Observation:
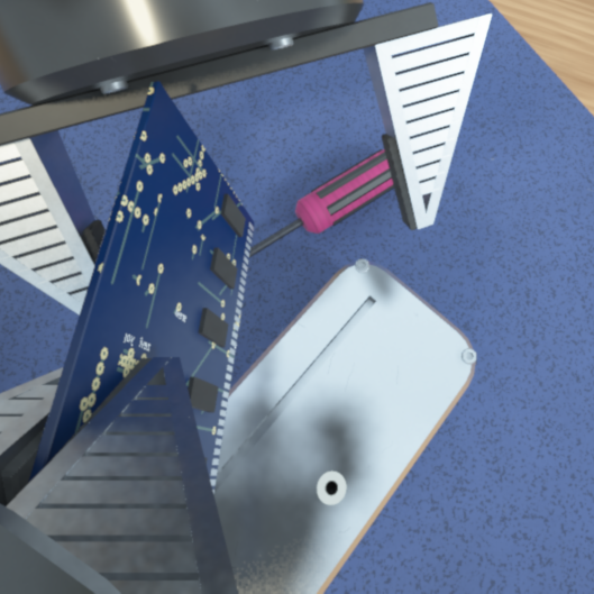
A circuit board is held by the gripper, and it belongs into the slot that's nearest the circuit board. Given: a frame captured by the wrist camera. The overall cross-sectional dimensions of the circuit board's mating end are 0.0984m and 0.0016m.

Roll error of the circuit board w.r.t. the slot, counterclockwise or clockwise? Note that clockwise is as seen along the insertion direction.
Counterclockwise
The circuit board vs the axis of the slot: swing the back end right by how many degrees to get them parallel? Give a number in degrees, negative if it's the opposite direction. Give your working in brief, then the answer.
Leading end at (223, 408)
50 mm back along its center line: (109, 371)
If it were straight, that would be at (154, 402)
The difference has a component of 52.6 px left
At about 6.9 px/mm, that's 52.6 / 6.9 = 7.6 mm
Its back end leans asin(7.6 / 50) = 9° that way, so its leading end points right
Final answer: 9
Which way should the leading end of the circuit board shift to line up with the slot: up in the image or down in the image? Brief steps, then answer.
Leading end at (223, 408), slot at (266, 423)
Gap along the axis ≈ 35.7 mm
Pushed straight in, it lands at (247, 410)
Its miss has a component of 12.8 px up in the image
Scale that way ≈ 3.65 px/mm
Offset = 12.8 / 3.65 = 3.5 mm
Final answer: Down
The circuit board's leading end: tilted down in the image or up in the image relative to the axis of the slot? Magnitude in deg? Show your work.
Leading end at (223, 408)
50 mm back along its center line: (109, 371)
If it were straight, that would be at (154, 402)
The difference has a component of 31.5 px up in the image
At about 7.28 px/mm, that's 31.5 / 7.28 = 4.3 mm
Its back end leans asin(4.3 / 50) = 5° that way, so its leading end points down in the image
Final answer: Down, 5°
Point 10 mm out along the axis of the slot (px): (261, 423)
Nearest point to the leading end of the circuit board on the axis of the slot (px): (246, 424)
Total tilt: 10°
